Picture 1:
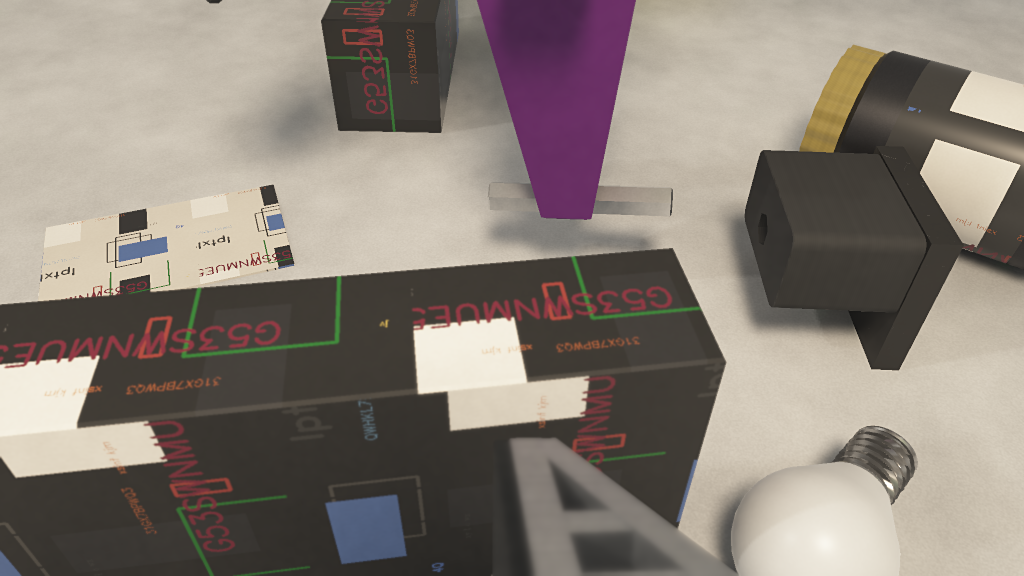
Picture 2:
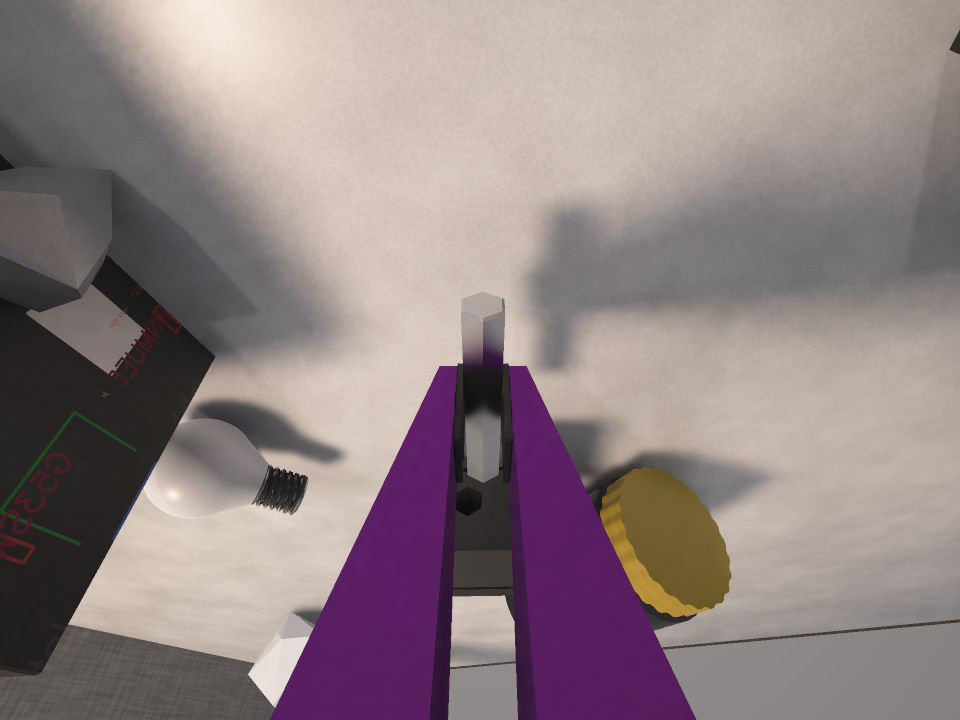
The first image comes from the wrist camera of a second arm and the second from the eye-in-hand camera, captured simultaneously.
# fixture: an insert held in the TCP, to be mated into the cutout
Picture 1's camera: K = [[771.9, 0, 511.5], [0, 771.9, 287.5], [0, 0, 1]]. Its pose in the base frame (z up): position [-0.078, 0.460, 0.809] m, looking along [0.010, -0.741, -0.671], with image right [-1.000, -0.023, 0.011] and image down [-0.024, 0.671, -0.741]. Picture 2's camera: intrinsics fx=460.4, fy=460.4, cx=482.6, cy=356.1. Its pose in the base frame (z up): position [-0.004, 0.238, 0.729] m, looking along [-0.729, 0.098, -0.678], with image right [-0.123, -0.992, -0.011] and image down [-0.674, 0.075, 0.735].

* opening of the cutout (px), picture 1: (762, 229)
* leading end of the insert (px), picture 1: (672, 201)
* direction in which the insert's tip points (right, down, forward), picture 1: [0.99, 0.05, -0.15]
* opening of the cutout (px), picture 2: (468, 500)
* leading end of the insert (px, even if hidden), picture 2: (483, 468)
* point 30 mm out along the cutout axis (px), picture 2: (456, 456)
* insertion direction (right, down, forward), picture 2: [0.10, 0.68, 0.73]
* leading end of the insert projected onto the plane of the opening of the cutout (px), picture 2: (491, 509)
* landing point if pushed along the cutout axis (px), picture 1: (760, 205)
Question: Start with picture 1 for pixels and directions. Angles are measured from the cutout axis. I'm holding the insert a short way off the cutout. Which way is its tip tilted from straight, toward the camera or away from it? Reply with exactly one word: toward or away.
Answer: toward
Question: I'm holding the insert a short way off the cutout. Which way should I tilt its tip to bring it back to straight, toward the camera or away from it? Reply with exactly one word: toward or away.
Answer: away
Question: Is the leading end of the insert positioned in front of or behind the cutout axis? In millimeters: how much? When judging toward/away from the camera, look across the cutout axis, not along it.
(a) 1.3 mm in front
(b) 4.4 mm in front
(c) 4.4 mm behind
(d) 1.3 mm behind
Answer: c
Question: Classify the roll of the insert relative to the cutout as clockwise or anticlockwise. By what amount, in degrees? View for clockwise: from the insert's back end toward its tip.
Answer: 1° anticlockwise
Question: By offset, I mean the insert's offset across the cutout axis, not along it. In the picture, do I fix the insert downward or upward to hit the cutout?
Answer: Fix it downward in the picture.
